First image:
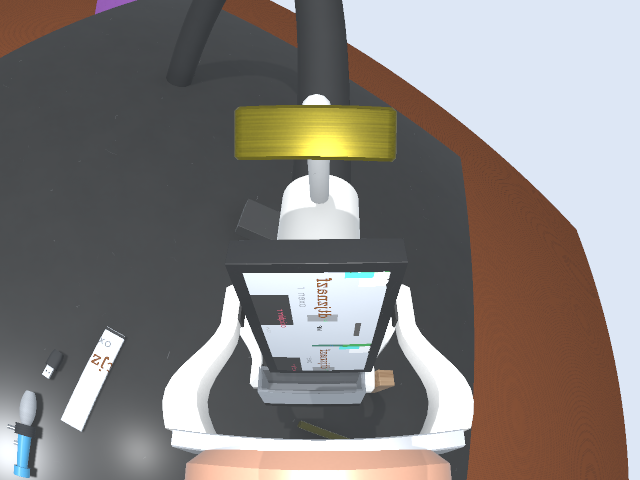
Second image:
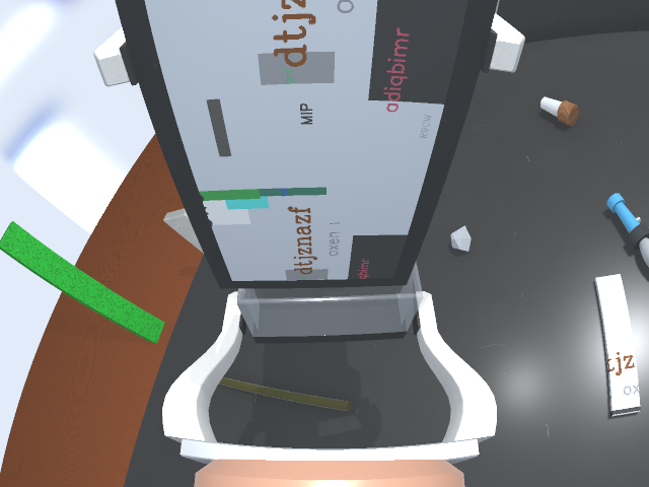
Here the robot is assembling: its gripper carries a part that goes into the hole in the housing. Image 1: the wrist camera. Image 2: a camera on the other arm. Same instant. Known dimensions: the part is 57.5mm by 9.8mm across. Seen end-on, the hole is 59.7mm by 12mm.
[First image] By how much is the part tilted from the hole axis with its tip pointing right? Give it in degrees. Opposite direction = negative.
1
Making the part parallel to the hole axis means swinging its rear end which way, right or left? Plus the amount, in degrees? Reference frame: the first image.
right, 1°
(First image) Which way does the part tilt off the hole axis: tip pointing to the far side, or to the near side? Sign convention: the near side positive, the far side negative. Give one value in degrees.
0
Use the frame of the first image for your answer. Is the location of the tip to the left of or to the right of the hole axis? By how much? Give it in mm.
right, 5 mm
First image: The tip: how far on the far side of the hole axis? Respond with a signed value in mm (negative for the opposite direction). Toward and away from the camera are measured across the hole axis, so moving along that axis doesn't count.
5
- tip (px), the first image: (320, 365)
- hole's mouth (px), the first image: (311, 379)
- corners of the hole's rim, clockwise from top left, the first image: (262, 369), (361, 369), (362, 388), (261, 388)
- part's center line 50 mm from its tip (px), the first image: (319, 328)
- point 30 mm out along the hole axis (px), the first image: (310, 363)
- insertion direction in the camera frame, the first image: [0.00, 0.64, 0.77]
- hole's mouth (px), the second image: (329, 280)
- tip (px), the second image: (312, 274)
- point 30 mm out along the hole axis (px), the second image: (329, 224)
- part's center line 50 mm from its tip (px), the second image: (309, 143)
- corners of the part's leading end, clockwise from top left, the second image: (224, 262), (401, 259), (406, 285), (220, 289)
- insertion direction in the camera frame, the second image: [0.01, 0.60, 0.80]
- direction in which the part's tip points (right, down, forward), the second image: [-0.01, 0.59, 0.80]
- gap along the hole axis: 13 mm
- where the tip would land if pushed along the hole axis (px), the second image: (314, 293)
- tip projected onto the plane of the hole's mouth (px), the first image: (320, 371)
